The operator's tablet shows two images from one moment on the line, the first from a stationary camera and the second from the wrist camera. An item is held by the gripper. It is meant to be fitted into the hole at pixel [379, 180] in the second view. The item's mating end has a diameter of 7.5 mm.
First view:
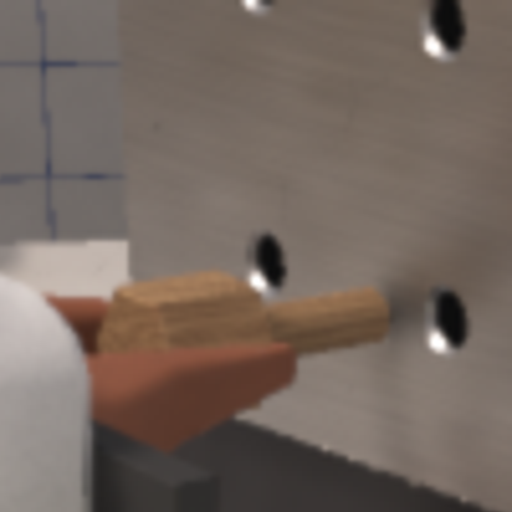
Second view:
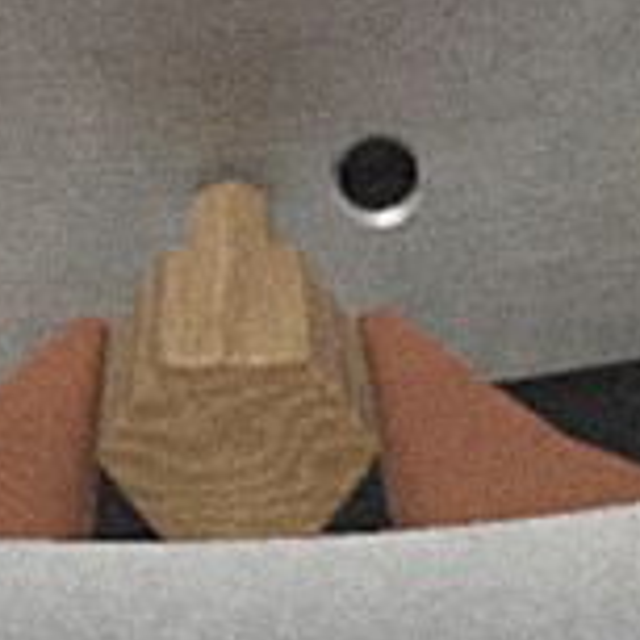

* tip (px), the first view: (378, 313)
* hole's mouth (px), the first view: (446, 320)
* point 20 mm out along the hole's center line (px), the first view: (324, 341)
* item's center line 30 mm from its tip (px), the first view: (192, 347)
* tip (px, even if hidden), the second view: (231, 214)
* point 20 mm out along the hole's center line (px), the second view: (409, 278)
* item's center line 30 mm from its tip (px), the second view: (236, 389)
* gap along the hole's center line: 1.2 mm
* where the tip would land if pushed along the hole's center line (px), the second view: (231, 209)
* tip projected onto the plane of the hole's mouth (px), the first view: (385, 312)
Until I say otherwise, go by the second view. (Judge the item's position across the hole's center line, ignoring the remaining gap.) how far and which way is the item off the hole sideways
13.6 mm left
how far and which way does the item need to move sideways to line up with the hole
13.6 mm right
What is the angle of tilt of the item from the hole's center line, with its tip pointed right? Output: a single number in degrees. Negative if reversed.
1
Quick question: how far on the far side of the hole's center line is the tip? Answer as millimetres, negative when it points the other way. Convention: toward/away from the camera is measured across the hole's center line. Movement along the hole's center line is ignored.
0.5
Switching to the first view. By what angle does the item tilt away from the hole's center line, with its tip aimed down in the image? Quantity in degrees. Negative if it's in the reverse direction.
0
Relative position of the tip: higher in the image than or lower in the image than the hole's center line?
higher
